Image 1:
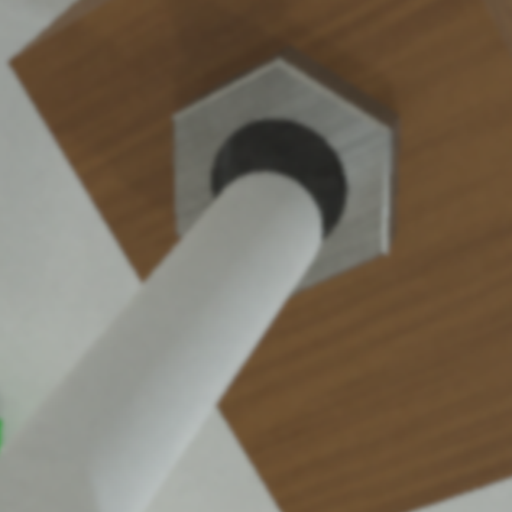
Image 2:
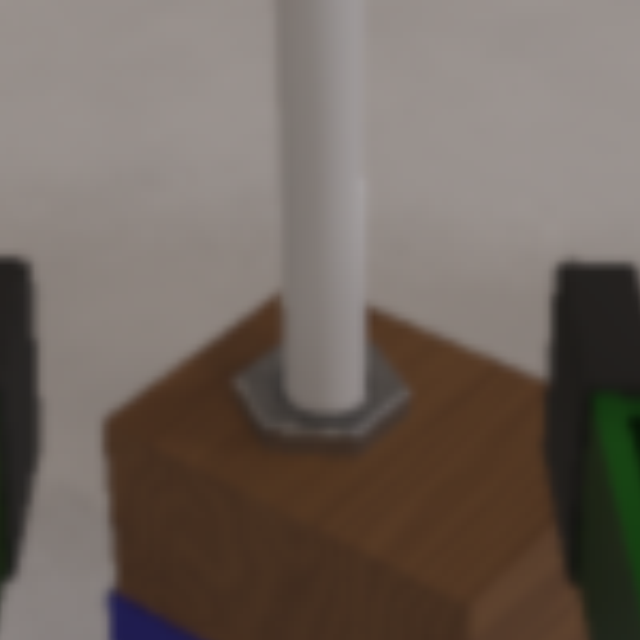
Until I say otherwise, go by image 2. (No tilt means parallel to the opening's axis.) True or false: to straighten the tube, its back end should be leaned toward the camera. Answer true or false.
true
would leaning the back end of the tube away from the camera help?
no
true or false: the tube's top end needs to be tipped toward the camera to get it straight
true
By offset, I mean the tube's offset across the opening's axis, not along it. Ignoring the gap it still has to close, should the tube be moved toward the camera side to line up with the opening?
No
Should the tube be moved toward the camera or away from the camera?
away from the camera
